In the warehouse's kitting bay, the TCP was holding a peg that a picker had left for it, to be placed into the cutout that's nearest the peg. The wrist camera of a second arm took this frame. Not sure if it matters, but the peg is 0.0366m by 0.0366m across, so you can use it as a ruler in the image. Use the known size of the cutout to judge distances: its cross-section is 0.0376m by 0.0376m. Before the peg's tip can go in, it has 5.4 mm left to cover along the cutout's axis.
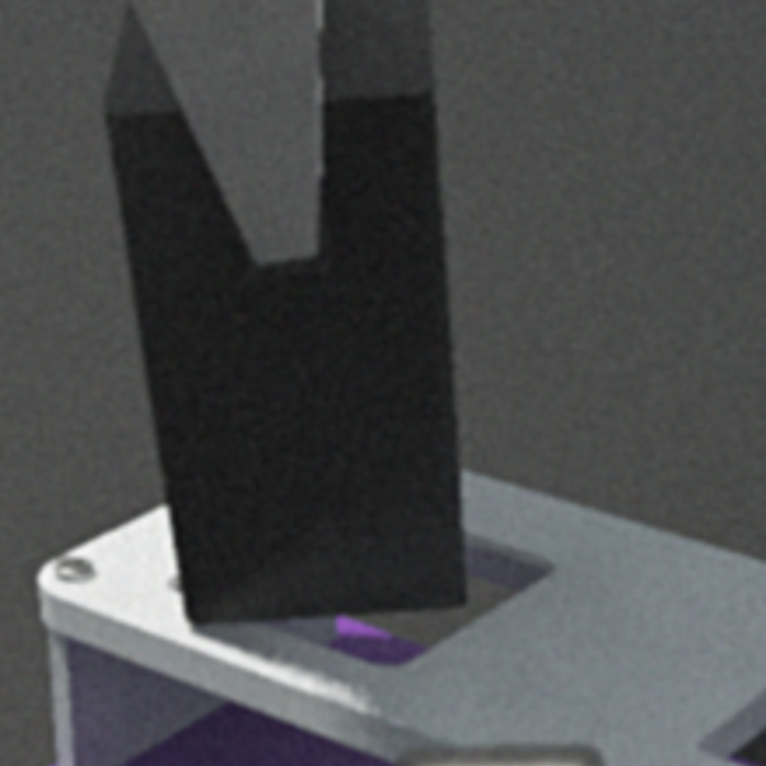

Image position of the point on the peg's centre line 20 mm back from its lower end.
(313, 408)
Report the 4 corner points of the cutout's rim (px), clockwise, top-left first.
(165, 584), (338, 494), (556, 564), (391, 667)
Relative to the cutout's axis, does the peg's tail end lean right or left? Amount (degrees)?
5° left
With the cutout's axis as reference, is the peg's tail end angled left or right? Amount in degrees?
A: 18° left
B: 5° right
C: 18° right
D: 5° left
D
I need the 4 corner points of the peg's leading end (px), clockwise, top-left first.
(198, 477), (460, 459), (469, 608), (181, 627)
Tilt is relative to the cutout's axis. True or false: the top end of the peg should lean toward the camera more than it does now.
False
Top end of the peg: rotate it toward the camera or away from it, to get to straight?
Away
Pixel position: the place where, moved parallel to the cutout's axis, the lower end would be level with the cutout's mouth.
(327, 576)
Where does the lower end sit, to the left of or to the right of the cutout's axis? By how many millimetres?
5 mm left
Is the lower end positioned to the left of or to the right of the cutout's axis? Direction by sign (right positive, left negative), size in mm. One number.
-5
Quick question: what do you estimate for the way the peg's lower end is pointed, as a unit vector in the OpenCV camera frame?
[0.06, 0.80, 0.60]
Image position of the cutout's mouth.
(363, 574)
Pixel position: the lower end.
(327, 539)
